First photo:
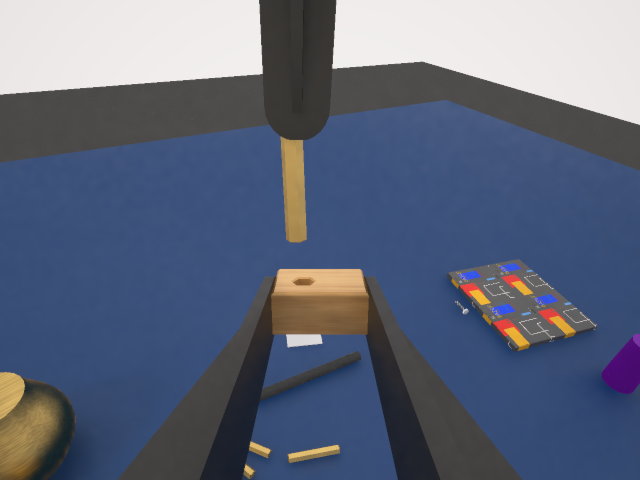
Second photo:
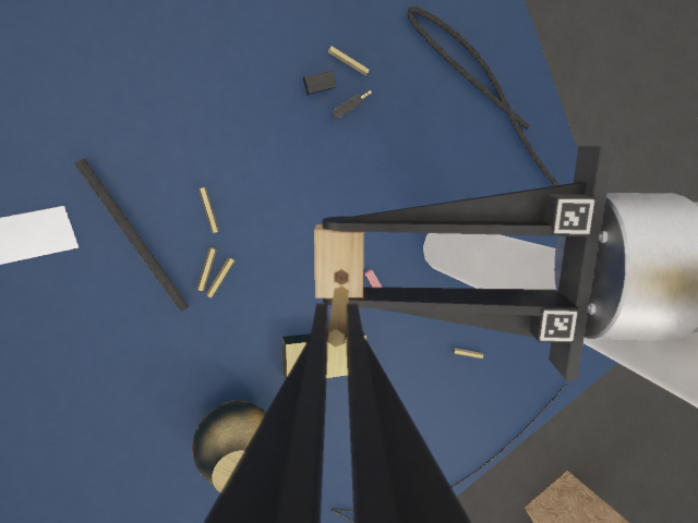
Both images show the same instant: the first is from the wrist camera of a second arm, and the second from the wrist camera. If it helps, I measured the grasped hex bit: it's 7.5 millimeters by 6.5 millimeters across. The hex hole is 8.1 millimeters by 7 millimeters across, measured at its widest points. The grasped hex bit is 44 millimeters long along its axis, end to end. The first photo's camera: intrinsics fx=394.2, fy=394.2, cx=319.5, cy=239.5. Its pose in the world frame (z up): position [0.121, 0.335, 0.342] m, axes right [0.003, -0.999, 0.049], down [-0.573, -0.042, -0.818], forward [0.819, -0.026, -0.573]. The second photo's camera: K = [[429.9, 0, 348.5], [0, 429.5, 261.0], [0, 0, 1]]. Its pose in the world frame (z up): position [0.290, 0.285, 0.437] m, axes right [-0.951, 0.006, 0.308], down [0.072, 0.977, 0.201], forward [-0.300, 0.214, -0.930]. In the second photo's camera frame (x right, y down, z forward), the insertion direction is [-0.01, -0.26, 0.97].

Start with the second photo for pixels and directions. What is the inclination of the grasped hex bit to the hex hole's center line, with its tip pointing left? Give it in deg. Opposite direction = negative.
-1.4
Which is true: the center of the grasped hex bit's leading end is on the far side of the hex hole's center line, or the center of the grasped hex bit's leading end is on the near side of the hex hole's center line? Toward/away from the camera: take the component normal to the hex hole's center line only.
far side
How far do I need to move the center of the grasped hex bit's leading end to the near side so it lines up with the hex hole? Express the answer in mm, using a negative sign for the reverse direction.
2
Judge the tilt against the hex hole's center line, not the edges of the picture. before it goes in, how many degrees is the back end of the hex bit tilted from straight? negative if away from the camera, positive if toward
-1.7°
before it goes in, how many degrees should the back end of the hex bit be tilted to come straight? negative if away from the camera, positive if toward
+1.7°
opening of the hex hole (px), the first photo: (303, 281)
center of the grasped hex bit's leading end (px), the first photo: (296, 240)
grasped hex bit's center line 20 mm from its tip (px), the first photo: (293, 184)
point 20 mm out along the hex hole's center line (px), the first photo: (303, 229)
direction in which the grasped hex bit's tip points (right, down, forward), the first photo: [0.03, 0.96, 0.27]
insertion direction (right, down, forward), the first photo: [0.00, 0.95, 0.30]
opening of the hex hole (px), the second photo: (341, 277)
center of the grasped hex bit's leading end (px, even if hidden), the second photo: (341, 293)
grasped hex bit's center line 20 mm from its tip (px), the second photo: (339, 311)
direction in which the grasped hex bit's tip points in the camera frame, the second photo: [0.02, -0.29, 0.96]
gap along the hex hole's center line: 16 mm
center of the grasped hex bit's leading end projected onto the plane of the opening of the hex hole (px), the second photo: (341, 282)
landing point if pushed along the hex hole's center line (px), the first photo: (297, 281)
